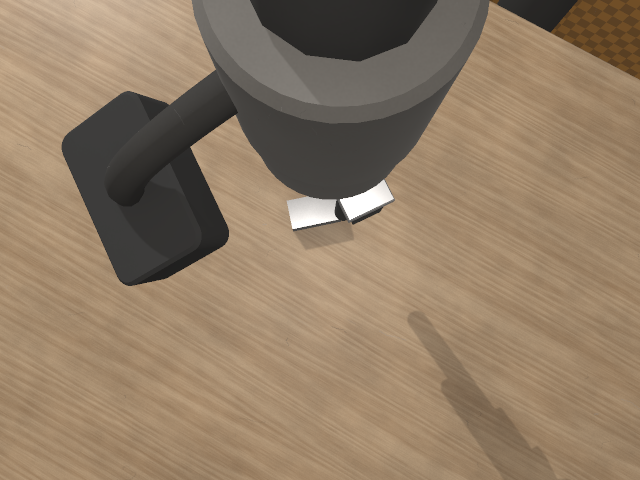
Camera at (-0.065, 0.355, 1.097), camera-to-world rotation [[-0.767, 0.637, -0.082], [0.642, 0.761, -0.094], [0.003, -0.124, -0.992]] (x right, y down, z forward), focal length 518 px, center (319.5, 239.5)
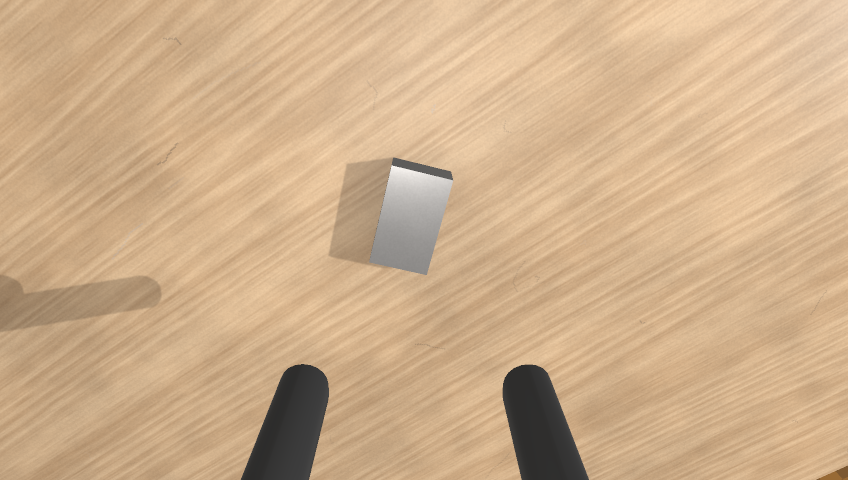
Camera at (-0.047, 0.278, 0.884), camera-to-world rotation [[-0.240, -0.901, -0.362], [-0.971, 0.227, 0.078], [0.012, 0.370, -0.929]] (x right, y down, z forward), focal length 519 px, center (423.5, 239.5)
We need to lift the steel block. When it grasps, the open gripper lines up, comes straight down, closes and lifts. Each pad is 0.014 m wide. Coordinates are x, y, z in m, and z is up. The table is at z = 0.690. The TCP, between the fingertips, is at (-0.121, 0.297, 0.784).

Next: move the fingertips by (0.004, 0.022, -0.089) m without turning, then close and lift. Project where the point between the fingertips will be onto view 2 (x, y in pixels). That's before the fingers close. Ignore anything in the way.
(360, 245)

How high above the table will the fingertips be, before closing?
0.005 m

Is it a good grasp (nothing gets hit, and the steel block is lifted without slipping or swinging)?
No.

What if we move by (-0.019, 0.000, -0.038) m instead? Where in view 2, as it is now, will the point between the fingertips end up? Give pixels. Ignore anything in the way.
(430, 355)

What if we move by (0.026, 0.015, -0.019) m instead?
(333, 265)
